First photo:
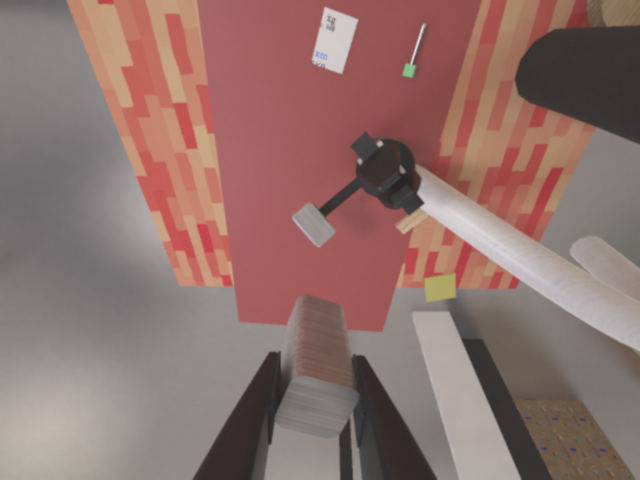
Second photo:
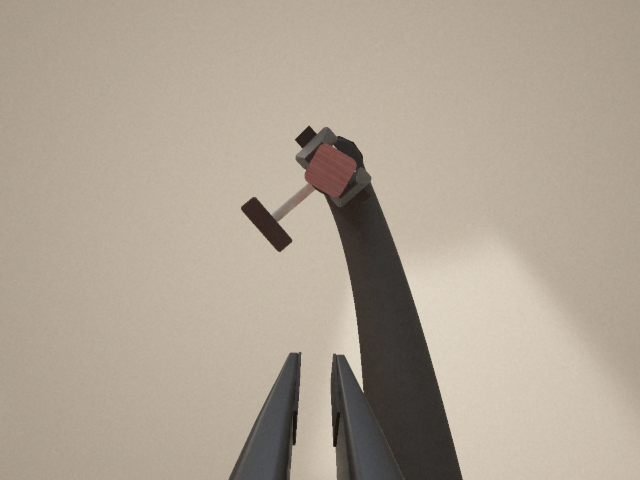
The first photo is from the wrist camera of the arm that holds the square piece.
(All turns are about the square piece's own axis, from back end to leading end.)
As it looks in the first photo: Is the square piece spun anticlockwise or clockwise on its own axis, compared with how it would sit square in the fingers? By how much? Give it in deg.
Clockwise, 18°
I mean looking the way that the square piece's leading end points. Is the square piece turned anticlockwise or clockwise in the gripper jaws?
Clockwise
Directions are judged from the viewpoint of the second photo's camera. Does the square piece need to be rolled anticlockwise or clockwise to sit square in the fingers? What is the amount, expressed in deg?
Clockwise, 18°
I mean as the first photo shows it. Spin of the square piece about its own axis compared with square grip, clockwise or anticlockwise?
Clockwise
